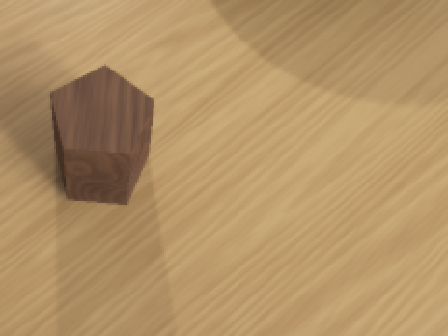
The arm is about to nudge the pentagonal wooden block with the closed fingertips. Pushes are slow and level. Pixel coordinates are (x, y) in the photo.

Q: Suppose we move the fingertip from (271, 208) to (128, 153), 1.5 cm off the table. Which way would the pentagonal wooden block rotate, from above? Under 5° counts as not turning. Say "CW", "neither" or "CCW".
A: neither
